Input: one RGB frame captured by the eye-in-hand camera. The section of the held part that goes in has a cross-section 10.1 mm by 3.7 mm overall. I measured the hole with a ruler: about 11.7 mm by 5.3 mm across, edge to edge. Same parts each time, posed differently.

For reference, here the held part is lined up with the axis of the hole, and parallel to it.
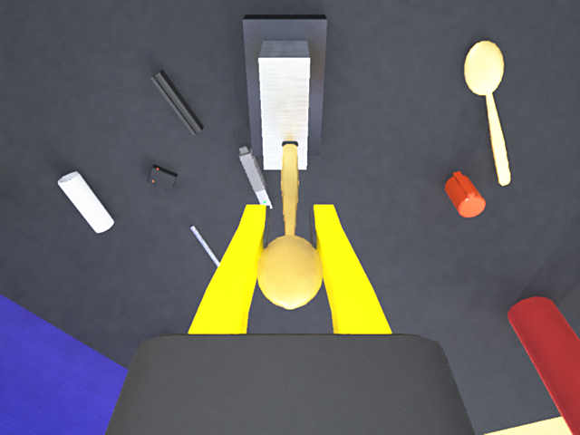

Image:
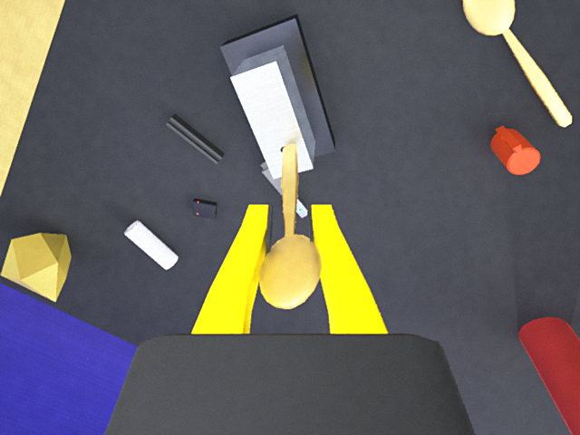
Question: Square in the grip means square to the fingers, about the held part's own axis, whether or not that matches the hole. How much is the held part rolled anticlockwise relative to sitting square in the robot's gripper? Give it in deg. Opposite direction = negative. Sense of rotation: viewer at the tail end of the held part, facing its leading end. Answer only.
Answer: 19.2
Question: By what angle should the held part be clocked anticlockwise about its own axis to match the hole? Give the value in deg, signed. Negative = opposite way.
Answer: 0.2
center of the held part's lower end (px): (289,145)
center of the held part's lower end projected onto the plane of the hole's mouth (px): (290,145)
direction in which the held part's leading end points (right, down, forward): [0.00, -0.61, 0.79]

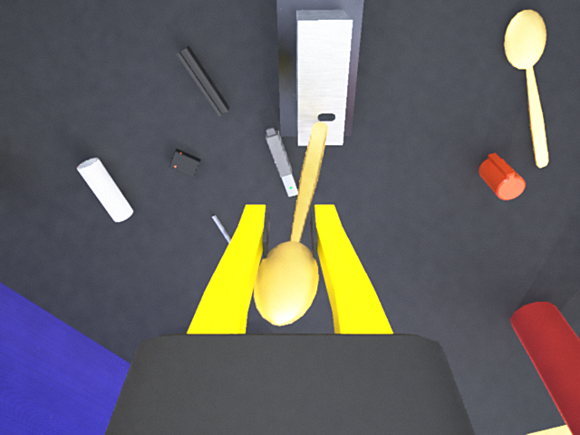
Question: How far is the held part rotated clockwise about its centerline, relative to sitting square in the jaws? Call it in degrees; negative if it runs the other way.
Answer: -1.4
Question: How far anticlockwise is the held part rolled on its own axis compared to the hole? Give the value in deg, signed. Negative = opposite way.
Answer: -0.7
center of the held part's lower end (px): (321,123)
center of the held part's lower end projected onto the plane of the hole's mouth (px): (320,121)
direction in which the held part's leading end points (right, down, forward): [0.19, -0.76, 0.62]

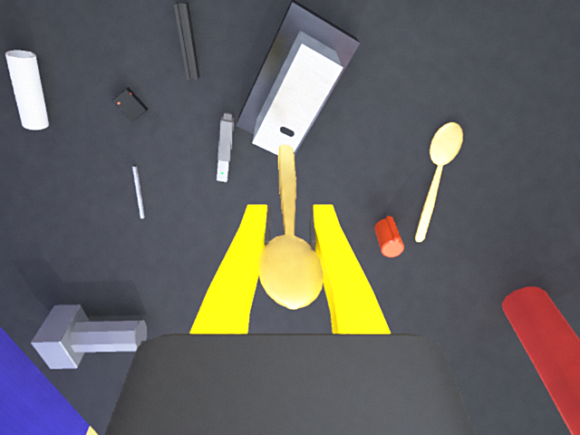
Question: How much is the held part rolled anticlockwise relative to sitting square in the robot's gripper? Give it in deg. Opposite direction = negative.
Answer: -10.0
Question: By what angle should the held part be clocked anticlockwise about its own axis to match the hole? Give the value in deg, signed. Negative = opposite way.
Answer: -17.7
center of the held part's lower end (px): (285,145)
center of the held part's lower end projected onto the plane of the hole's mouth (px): (285,134)
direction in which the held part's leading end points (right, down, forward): [-0.03, -0.61, 0.79]

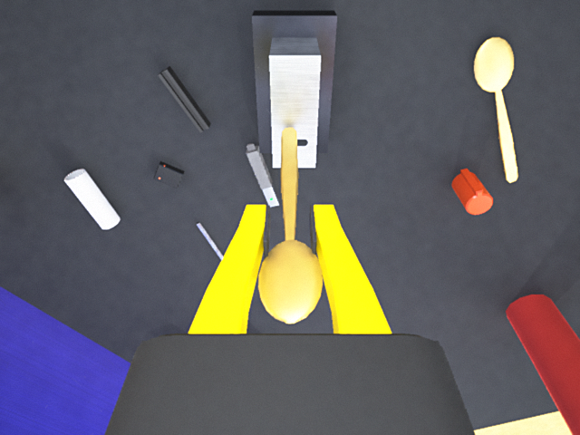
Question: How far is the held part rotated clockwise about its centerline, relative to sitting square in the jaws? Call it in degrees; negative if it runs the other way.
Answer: -5.6
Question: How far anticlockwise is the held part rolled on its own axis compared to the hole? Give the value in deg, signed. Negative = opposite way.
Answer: 5.6
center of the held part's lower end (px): (289,128)
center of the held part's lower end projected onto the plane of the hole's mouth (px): (289,127)
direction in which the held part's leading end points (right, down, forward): [-0.01, -0.73, 0.68]

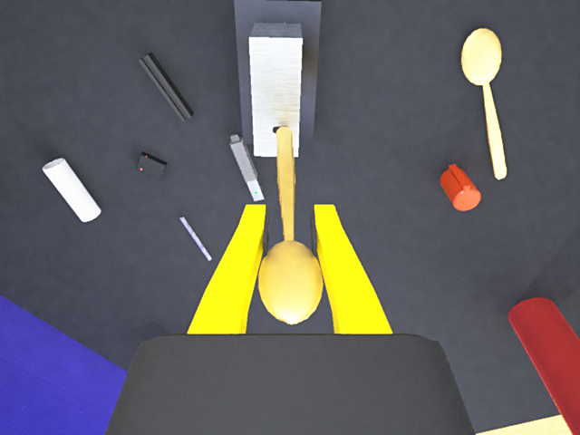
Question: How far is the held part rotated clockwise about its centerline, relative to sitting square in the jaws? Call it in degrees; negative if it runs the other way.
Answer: 0.2
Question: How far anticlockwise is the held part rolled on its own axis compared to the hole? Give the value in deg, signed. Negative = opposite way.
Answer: 1.0
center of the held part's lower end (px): (284,128)
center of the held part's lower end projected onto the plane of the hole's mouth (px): (284,127)
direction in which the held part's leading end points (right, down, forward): [-0.03, -0.73, 0.68]

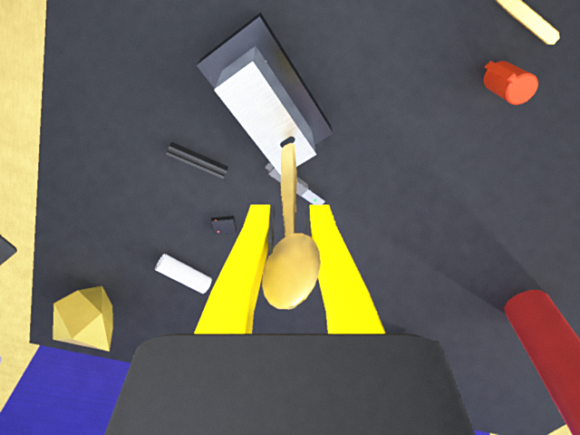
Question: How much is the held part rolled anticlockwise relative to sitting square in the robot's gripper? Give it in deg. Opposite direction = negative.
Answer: 28.6
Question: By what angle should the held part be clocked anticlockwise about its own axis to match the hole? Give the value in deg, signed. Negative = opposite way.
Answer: 4.7
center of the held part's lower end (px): (288,145)
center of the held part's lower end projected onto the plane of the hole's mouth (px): (287,142)
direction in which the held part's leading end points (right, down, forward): [-0.01, -0.61, 0.80]

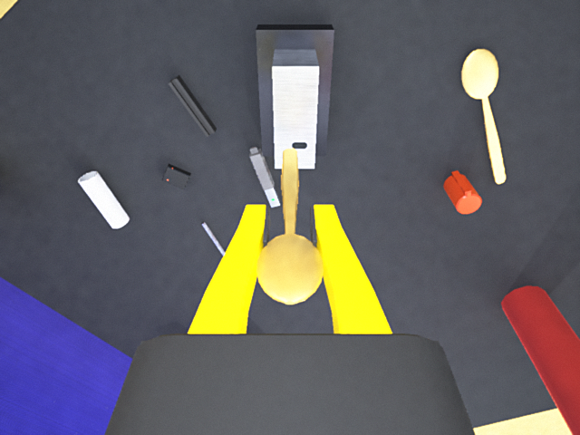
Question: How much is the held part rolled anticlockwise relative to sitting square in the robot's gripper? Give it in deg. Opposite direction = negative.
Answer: 0.0
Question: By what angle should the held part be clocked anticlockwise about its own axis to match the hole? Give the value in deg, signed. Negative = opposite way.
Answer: 0.0
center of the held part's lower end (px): (290,149)
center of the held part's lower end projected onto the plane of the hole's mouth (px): (290,137)
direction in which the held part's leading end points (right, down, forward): [0.00, -0.57, 0.82]
